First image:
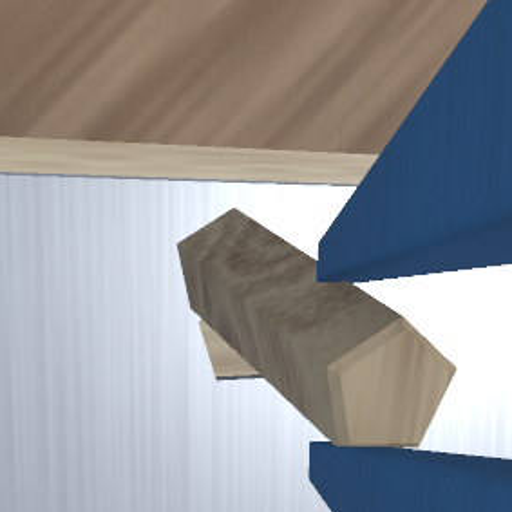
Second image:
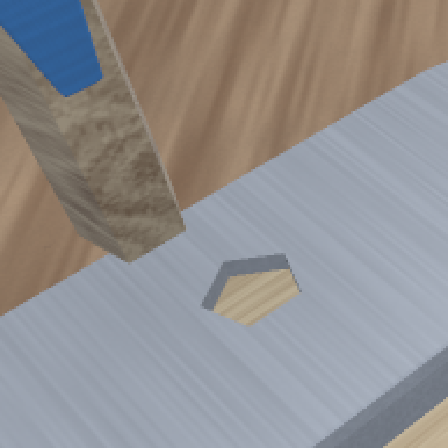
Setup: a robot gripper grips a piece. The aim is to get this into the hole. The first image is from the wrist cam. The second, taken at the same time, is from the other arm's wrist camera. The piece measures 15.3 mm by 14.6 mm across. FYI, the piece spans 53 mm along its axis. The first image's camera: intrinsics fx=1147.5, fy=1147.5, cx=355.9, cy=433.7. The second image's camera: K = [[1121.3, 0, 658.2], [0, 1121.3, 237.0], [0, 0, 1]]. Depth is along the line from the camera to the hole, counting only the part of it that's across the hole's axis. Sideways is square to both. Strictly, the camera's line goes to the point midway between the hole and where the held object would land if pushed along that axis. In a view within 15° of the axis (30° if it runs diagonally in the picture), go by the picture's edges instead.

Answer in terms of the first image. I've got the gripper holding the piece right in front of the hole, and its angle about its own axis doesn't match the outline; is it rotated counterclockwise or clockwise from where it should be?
It's rotated 2° clockwise from where it should be.
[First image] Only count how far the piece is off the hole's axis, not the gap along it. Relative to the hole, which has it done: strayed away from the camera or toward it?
toward
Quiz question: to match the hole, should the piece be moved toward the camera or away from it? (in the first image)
Away from it
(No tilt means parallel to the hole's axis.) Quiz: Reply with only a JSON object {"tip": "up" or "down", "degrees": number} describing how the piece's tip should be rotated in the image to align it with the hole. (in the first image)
{"tip": "down", "degrees": 12}
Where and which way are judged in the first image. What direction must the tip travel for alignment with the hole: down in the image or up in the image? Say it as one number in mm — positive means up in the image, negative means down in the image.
-10.1
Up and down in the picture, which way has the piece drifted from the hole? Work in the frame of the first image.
Up
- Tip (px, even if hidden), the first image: (225, 262)
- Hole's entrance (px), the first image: (245, 337)
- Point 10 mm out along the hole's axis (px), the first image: (271, 344)
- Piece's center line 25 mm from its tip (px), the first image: (291, 314)
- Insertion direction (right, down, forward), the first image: [-0.48, -0.19, 0.86]
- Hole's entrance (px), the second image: (251, 287)
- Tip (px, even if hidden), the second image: (136, 222)
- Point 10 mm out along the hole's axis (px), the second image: (235, 244)
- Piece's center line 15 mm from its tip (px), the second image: (108, 163)
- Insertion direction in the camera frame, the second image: [-0.01, 0.69, 0.73]
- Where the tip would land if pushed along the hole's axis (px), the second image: (162, 277)
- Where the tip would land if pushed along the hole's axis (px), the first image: (192, 257)
